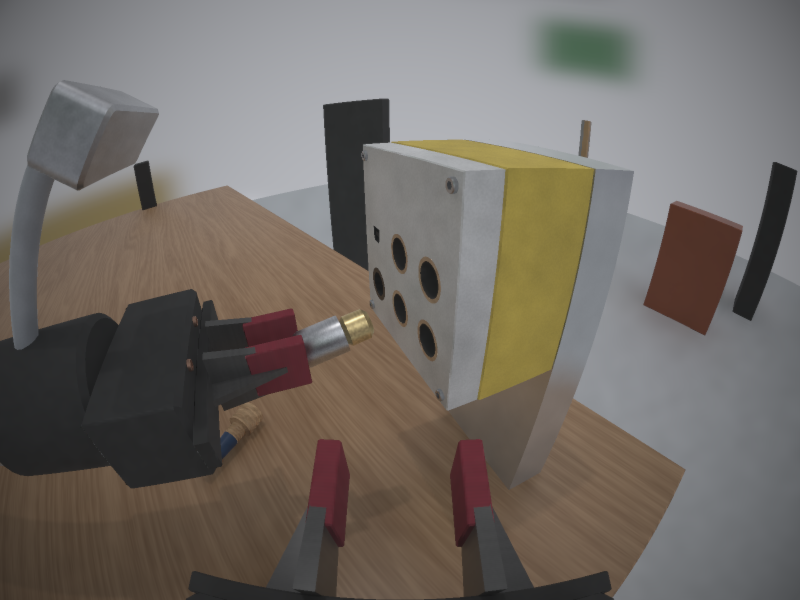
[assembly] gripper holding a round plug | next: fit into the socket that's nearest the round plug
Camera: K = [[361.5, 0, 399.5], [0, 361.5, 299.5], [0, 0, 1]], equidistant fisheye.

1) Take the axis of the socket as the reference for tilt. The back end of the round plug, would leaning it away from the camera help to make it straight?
No
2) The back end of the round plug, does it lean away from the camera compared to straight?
Yes
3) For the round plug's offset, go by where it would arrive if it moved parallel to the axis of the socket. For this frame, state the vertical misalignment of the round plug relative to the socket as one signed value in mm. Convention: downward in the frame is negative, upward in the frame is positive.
-2.7 mm
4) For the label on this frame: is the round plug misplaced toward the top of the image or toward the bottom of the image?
Bottom
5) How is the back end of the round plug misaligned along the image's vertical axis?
Tilted down
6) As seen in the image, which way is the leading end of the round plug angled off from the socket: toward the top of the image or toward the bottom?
top
